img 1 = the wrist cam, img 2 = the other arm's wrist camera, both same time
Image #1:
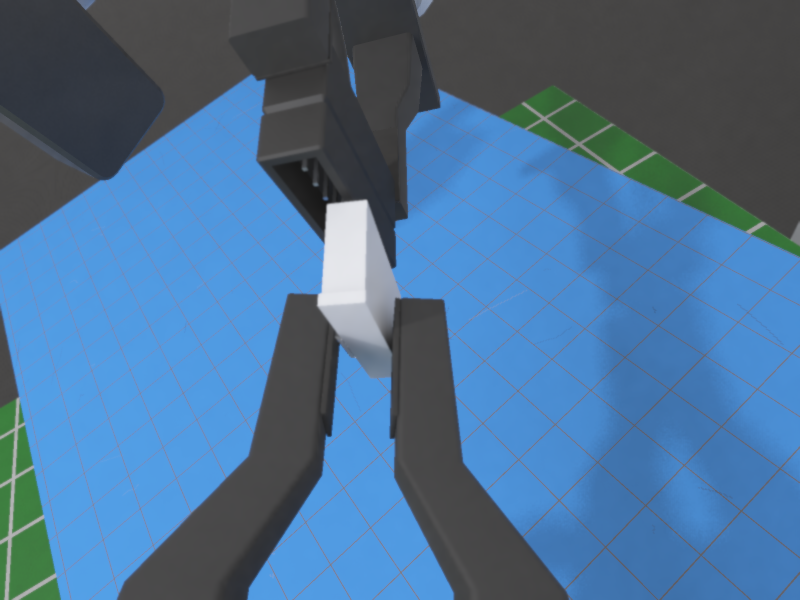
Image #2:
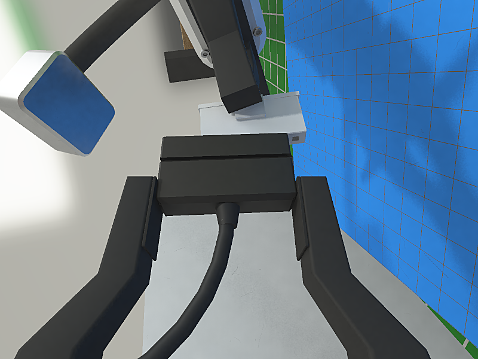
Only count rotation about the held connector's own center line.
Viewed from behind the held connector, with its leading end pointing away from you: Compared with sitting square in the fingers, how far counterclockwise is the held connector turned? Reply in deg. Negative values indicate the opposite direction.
+11.5
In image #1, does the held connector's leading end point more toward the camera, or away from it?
Away
